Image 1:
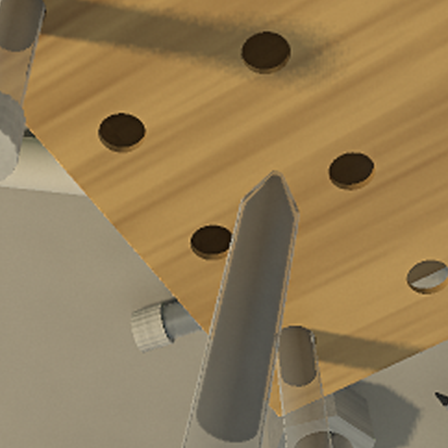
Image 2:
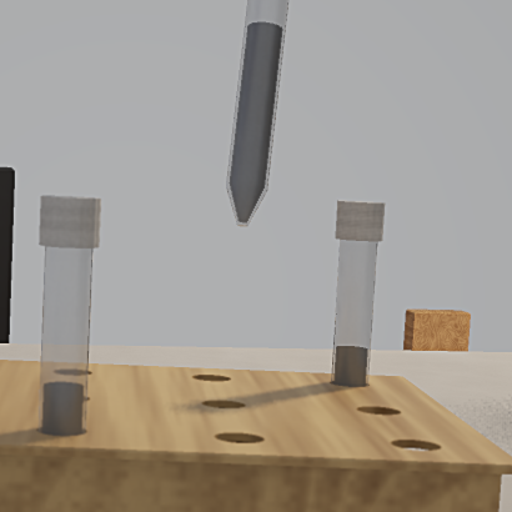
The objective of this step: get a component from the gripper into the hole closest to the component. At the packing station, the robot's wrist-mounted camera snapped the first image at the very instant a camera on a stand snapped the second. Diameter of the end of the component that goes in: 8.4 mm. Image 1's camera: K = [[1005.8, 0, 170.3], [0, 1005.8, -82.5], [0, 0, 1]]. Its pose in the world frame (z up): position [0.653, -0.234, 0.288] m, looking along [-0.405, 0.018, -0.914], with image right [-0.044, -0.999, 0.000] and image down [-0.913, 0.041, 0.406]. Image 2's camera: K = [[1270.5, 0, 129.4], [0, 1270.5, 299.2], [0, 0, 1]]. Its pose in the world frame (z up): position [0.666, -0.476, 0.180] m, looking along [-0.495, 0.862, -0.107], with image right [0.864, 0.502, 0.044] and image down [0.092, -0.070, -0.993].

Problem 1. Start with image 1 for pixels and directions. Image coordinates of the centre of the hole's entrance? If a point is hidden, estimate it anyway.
(265, 53)
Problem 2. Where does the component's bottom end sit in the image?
(276, 176)
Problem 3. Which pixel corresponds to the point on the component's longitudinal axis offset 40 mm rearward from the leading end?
(228, 412)
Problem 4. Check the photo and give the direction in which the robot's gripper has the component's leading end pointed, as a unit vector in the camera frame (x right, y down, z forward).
[0.23, -0.44, 0.87]
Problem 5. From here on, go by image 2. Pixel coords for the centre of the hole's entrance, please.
(223, 404)
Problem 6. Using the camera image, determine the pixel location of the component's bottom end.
(242, 225)
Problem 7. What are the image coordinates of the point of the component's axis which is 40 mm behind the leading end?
(264, 32)
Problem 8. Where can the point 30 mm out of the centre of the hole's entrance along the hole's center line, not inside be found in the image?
(231, 256)
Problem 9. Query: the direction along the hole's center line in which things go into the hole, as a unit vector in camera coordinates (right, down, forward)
[-0.04, 0.99, 0.11]
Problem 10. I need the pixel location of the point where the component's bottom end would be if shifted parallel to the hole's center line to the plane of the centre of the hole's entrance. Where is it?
(232, 404)
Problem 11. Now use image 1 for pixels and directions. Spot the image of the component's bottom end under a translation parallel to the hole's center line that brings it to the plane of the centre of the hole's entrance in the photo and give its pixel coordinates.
(257, 47)
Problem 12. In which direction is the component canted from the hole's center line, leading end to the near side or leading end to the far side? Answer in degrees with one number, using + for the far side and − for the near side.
-0.6
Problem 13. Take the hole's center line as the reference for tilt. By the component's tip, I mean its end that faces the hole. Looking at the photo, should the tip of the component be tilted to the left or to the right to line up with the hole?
To the left.
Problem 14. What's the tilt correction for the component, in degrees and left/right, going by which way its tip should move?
13.3° left
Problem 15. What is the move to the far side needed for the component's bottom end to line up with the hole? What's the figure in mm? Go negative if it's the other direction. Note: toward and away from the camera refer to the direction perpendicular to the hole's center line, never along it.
+1.5
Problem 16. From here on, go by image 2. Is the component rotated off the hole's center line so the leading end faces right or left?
Left
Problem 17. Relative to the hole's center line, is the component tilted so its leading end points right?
No
